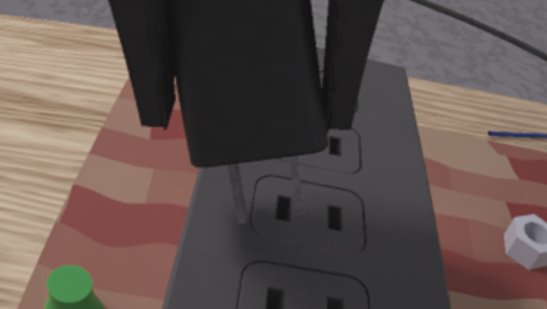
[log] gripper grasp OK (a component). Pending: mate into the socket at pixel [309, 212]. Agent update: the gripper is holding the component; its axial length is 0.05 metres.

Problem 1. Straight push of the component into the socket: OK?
Not yet. Tilt the component's upper end 23° to the right and 19° toward the viewer, pivoting on its tip. Twist it 3° clockwise, as seen from its upper end. Move the component 8 mm to the right and 12 mm away from the viewer. Then guide it straight in.
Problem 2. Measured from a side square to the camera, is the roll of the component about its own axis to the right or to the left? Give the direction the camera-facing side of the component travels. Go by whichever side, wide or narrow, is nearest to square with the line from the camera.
Left
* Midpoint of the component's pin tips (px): [271, 215]
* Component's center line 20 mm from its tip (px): [257, 126]
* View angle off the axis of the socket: 47°
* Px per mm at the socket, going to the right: 4.1
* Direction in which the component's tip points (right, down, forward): [0.12, 0.96, 0.27]
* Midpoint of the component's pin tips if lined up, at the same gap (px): [316, 190]
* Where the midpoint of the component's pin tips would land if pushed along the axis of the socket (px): [265, 238]
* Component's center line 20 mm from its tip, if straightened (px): [290, 144]
